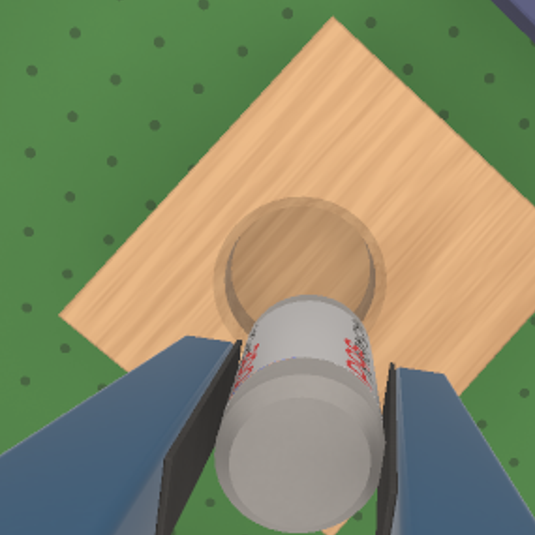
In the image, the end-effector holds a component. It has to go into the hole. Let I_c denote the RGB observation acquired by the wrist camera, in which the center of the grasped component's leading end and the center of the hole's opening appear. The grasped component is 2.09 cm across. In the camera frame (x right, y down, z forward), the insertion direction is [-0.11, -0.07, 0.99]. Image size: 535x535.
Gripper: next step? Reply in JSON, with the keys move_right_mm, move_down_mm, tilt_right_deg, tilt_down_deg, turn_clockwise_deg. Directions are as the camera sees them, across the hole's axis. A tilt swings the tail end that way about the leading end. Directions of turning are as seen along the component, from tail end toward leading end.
{"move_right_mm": -1.4, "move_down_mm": -8.0, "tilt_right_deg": 2, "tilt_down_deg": -5, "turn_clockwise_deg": 0}
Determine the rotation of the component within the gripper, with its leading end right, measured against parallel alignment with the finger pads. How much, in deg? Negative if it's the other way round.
-5
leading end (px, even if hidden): (308, 350)
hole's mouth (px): (300, 282)
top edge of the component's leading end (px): (308, 302)
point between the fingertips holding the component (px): (311, 385)
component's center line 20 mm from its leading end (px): (304, 402)
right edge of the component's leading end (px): (358, 349)
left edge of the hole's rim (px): (223, 284)
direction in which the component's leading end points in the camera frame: [-0.08, -0.16, 0.98]
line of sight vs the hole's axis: 11 deg
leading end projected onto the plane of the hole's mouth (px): (308, 322)
